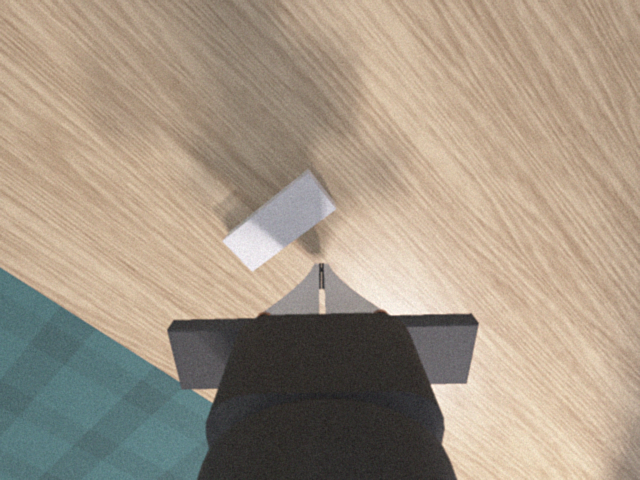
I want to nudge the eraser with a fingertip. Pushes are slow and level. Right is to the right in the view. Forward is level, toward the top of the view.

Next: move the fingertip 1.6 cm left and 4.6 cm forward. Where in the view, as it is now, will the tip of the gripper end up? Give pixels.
(285, 172)

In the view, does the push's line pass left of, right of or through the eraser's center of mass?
Right of it

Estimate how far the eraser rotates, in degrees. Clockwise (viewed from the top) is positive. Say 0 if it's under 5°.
-49
